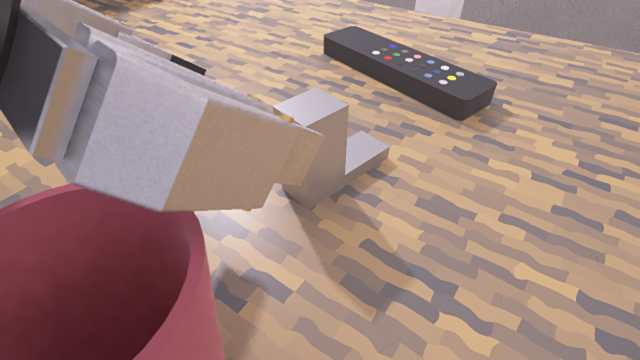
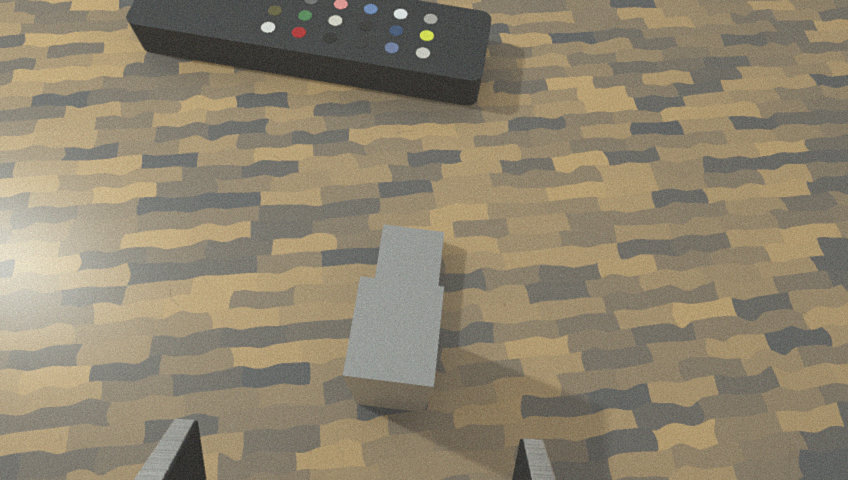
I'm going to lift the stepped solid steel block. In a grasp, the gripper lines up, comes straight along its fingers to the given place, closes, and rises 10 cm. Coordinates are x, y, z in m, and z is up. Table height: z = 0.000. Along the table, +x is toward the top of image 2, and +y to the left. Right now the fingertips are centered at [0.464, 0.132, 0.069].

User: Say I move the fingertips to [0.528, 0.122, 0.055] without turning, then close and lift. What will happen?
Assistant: It's held firmly, and lifts cleanly.
